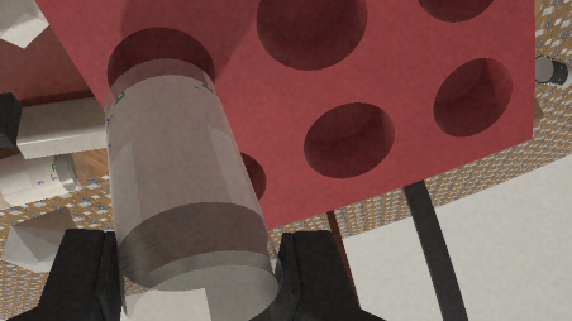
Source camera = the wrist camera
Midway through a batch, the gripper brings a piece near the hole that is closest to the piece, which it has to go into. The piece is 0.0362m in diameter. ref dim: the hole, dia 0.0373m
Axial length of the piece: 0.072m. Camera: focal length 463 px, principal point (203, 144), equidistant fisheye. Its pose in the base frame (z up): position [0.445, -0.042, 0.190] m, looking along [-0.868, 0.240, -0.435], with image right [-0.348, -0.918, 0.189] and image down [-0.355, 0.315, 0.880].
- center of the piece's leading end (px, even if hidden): (160, 103)
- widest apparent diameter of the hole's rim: 108 px
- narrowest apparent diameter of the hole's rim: 94 px
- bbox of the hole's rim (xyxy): [107, 27, 215, 121]
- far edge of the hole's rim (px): (154, 121)
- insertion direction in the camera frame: [0.00, -0.61, 0.79]
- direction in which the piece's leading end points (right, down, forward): [-0.20, -0.67, 0.72]
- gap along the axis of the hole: 12.6 mm
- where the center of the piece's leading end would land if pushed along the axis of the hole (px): (163, 83)
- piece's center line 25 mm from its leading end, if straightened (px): (154, 152)
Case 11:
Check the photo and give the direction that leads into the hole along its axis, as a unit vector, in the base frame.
[-0.47, 0.00, -0.88]
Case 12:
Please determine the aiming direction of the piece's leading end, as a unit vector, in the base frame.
[-0.32, 0.15, -0.94]
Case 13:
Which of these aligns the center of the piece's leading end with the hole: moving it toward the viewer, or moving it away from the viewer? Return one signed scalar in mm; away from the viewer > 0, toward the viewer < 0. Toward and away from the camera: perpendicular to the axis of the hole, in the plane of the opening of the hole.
-2.3
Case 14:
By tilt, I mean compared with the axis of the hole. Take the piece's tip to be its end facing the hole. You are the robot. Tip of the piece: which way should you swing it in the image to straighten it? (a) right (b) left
a
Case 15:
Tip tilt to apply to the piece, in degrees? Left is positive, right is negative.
-12°
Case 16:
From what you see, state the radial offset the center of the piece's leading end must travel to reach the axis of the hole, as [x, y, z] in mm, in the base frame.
[2.3, -0.3, -1.2]
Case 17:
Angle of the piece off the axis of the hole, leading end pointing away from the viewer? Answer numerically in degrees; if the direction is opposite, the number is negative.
-3
